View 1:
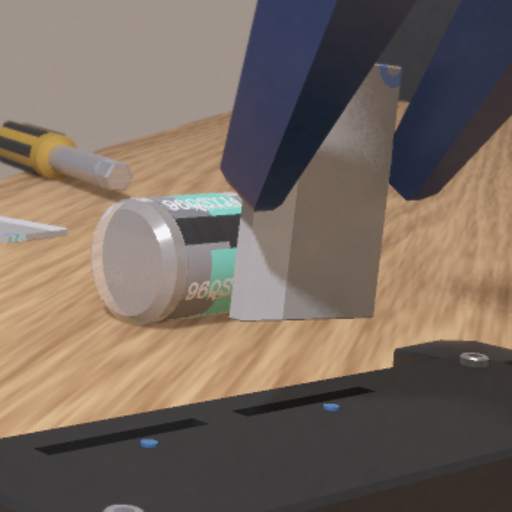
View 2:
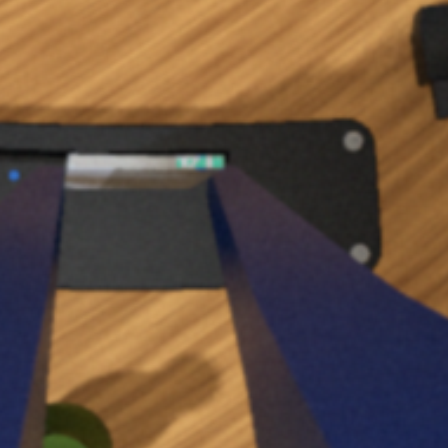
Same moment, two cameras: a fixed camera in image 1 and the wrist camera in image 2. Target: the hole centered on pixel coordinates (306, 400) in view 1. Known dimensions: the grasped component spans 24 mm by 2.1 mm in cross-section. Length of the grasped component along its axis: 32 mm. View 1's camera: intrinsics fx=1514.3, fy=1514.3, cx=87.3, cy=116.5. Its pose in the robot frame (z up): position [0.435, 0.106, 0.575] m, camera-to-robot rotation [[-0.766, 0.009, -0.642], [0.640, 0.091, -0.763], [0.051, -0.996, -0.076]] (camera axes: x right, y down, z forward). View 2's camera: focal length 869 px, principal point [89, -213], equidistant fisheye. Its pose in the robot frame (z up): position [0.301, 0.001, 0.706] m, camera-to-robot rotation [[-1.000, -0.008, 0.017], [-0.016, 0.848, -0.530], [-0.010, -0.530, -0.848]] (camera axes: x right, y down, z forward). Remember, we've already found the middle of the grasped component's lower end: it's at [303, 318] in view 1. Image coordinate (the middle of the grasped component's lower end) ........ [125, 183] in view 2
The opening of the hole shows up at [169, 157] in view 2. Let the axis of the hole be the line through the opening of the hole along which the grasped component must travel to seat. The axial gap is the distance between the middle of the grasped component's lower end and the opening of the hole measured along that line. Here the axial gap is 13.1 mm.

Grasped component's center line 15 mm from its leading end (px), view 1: [317, 196]
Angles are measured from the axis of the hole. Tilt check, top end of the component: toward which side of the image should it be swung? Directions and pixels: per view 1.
Left
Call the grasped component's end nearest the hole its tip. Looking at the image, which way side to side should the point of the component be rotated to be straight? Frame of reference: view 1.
Right
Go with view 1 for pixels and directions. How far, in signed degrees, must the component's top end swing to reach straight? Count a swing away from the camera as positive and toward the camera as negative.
-3°
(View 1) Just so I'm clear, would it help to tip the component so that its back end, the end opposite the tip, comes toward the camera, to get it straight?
Yes
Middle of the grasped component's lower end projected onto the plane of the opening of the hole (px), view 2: [123, 190]
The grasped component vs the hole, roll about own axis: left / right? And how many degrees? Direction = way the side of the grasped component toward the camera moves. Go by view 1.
0°
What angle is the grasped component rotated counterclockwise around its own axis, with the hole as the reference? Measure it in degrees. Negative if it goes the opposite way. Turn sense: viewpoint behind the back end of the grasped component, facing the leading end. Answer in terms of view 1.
0
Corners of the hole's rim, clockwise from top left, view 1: [230, 410], [359, 386], [376, 391], [247, 416]
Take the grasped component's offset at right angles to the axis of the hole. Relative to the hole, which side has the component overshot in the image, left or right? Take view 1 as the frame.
Left
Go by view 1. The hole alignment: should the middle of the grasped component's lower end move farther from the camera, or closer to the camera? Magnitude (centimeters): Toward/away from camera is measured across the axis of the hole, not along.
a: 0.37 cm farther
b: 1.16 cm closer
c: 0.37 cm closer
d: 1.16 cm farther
d
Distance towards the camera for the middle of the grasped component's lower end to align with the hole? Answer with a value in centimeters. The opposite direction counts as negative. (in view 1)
-1.16
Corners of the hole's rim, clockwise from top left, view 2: [108, 150], [229, 149], [229, 163], [108, 164]
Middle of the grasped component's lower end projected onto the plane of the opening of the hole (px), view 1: [297, 423]
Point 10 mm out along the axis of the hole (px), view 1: [310, 325]
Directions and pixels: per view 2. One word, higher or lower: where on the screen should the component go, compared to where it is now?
higher
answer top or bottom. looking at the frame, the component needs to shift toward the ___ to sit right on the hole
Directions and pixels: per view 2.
top
